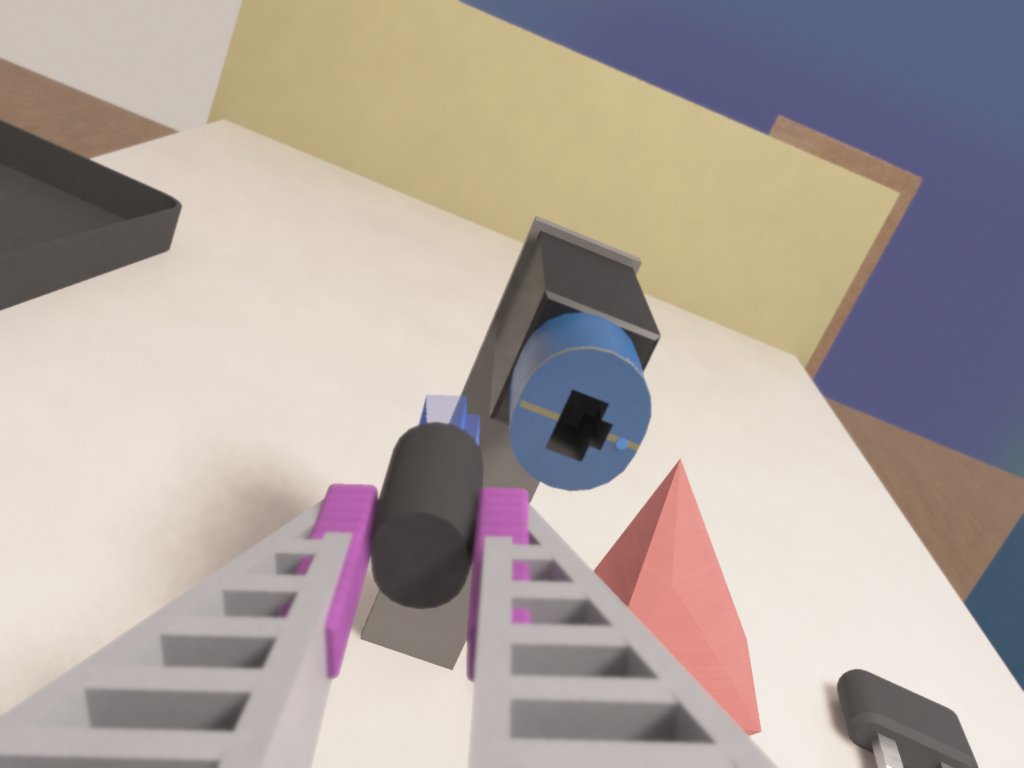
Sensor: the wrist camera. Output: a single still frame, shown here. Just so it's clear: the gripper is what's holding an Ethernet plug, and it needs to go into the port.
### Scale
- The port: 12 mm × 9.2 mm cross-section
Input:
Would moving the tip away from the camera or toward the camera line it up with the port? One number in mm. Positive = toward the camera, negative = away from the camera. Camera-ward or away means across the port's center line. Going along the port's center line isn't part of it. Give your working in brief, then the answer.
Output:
Tip at (446, 426), port at (576, 426)
Gap along the axis ≈ 5.6 mm
Pushed straight in, it lands at (448, 413)
Its miss has a component of 10.6 px toward the camera
Scale that way ≈ 5.32 px/mm
Offset = 10.6 / 5.32 = 2.0 mm
Answer: -2.0

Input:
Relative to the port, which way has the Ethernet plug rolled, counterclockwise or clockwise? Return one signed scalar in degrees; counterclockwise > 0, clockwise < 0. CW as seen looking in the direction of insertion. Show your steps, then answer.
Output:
Across its tip, its midline runs from (420, 425) to (472, 427)
Matched to the port, that would run from (422, 417) to (471, 435)
So it's rolled about 21° counterclockwise
Answer: 21

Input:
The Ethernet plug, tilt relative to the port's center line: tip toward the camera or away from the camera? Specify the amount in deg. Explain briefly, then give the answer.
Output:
If it were straight, the Ethernet plug would be seen about 24° from end-on
It's seen about 27° from end-on
Its back end leans 27 - 24 = 3° away from the camera, so its tip points toward the camera
Answer: Toward, 3 deg

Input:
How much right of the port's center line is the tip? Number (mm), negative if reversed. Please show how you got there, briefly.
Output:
Tip at (446, 426), port at (576, 426)
Gap along the axis ≈ 5.6 mm
Pushed straight in, it lands at (448, 413)
Its miss has a component of 128.3 px left
Scale that way ≈ 5.78 px/mm
Offset = 128.3 / 5.78 = 22.2 mm
Answer: -22.2

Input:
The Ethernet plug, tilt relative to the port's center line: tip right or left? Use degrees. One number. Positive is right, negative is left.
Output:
1

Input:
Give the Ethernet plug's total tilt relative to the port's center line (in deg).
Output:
3 deg
